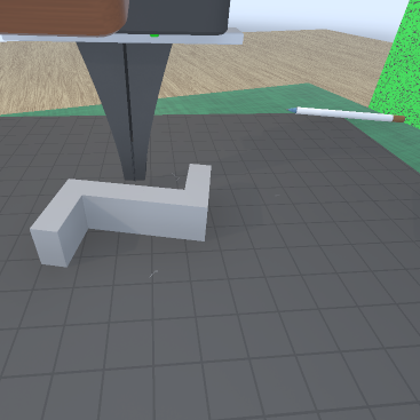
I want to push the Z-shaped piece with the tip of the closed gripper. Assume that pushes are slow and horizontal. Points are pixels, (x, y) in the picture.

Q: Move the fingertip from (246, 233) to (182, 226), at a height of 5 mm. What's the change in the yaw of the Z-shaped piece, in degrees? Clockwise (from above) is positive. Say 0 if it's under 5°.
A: 0

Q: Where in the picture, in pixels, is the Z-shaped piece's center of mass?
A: (135, 209)

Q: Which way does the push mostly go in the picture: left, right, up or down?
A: left
